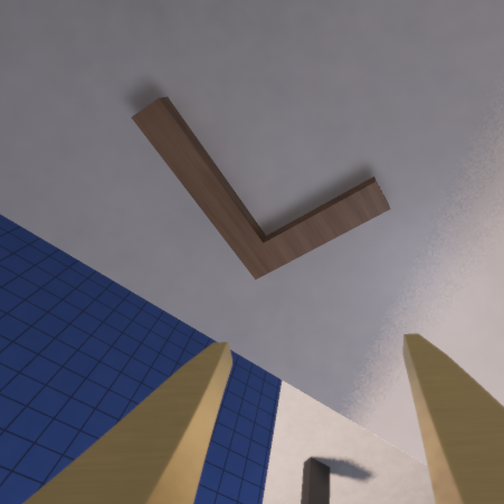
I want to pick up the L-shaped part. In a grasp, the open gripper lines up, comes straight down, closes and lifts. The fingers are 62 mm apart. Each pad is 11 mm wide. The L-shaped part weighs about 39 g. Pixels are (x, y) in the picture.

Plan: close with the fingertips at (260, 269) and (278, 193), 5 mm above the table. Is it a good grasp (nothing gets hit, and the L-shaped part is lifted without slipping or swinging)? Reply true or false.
false
